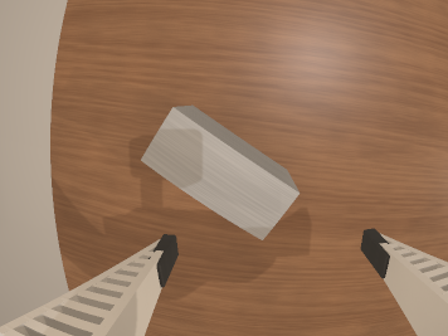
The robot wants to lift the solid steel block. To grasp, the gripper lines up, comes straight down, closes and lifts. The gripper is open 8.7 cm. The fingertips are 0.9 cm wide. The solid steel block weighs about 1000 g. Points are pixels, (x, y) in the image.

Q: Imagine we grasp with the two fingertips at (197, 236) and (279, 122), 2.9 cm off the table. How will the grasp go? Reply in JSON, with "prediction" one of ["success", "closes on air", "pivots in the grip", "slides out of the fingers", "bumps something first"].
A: {"prediction": "success"}
